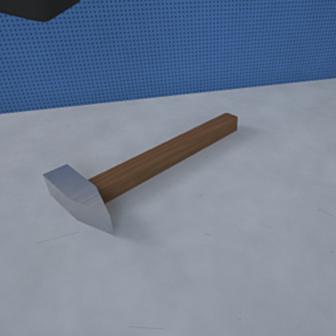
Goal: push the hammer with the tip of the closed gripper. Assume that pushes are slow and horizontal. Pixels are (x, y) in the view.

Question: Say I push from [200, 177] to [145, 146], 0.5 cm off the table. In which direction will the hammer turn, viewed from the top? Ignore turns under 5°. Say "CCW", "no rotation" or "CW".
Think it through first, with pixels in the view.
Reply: In the view, it goes mostly left.
The center of mass is at [92, 189]. Projected to the push's height, it's at [94, 195].
The push's line passes above the center of mass.
Pushing left, above the center of mass, turns it counterclockwise.
Answer: CCW
